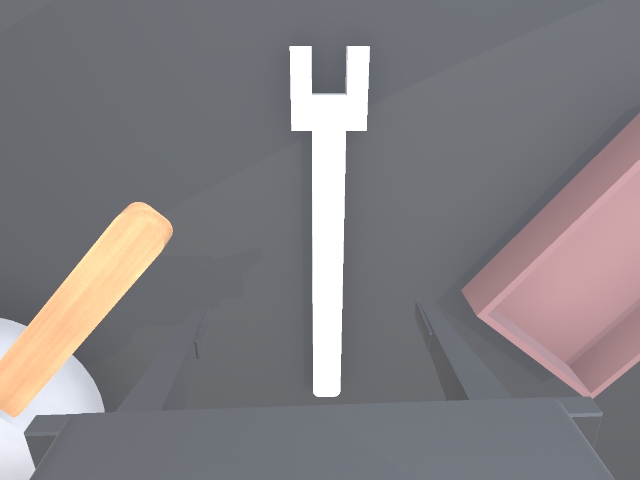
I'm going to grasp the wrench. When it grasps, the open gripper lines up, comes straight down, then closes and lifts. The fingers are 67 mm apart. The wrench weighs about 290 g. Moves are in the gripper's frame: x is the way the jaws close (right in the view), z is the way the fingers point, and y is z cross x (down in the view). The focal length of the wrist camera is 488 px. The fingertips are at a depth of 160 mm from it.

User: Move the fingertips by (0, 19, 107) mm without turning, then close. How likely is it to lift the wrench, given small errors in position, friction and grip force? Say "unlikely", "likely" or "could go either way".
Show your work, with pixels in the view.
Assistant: Open fingertips: (250, 243) and (372, 239)
Their height above the table: 3 mm
Way in: clear.
The fingers overlap it by 6 mm from their tips.
Width at the pads: 16 mm
Once gripped, the pads press on it head-on.
Weight: about 290 g
Center of mass: (327, 227), 8 mm horizontally from the middle of where it's gripped
The pads can hold that.
Answer: likely

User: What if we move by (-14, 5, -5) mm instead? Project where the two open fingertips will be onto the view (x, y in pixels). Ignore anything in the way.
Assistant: (166, 337) and (374, 331)

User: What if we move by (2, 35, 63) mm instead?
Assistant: (246, 309) and (388, 304)

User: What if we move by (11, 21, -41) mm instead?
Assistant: (233, 463) and (483, 454)

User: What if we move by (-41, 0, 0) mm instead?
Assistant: (85, 318) and (291, 312)

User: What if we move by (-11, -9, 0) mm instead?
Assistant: (174, 290) and (383, 284)

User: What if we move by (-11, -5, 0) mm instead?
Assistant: (175, 303) and (381, 297)

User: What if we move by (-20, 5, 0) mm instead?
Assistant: (151, 329) and (354, 323)

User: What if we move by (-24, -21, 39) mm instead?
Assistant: (159, 215) and (334, 211)
